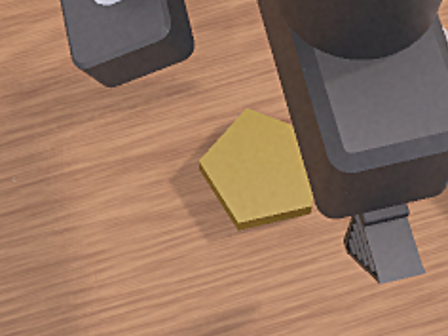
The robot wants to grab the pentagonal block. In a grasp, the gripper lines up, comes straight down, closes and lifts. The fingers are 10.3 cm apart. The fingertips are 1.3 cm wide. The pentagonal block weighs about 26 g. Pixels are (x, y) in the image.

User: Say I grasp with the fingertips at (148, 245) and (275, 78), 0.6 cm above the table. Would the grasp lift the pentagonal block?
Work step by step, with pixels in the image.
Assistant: Way in: clear.
The fingers overlap it by 0.7 cm from their tips.
Width at the pads: 3.9 cm
Once gripped, the pads press on it about 20° from head-on.
Weight: about 26 g
Center of mass: (262, 170), 2.1 cm horizontally from the middle of where it's gripped
The pads can hold that.
Answer: Yes
